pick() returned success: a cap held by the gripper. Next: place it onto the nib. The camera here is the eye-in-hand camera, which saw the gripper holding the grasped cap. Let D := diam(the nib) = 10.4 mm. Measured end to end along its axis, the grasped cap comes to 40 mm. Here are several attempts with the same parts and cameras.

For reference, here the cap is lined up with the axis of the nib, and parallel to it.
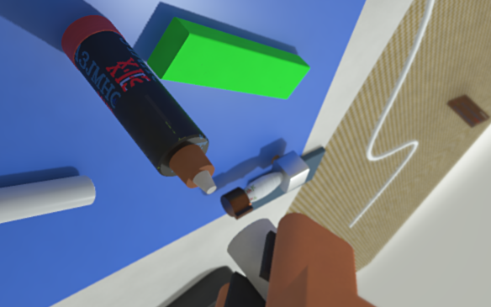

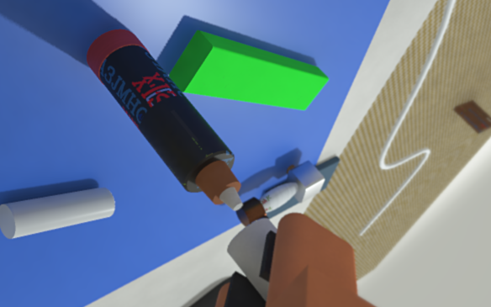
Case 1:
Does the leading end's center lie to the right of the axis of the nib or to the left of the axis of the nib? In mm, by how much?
2.7 mm left
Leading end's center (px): (248, 235)

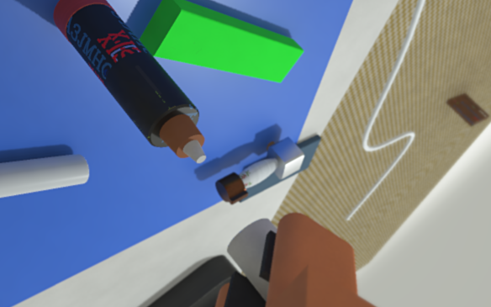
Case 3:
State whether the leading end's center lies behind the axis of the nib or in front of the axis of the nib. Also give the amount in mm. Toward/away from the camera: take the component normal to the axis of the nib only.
1.4 mm behind
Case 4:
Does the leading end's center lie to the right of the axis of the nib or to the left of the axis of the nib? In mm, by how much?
3.2 mm left
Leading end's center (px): (248, 235)

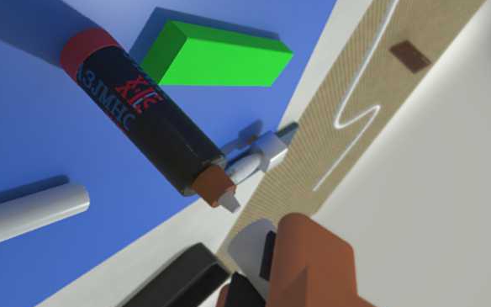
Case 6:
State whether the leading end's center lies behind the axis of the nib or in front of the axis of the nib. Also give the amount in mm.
4.7 mm in front
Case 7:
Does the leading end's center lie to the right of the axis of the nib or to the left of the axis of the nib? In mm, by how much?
2.6 mm left
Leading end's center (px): (248, 235)

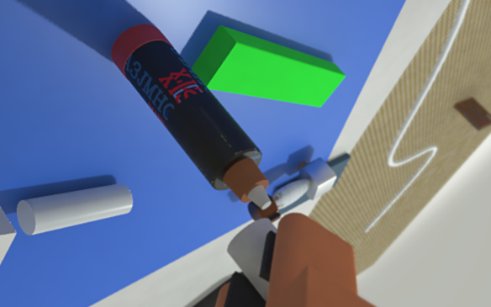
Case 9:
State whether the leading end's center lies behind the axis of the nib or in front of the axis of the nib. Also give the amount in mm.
0.9 mm behind
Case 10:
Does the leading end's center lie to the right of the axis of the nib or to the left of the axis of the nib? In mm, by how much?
9.0 mm left
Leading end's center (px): (248, 235)

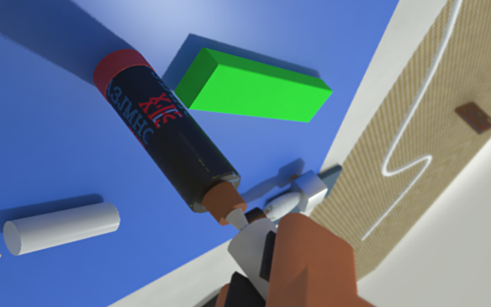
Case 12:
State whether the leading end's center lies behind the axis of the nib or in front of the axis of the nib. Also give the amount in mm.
2.4 mm in front
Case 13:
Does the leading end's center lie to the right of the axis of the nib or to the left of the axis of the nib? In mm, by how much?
0.2 mm left
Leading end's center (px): (248, 234)
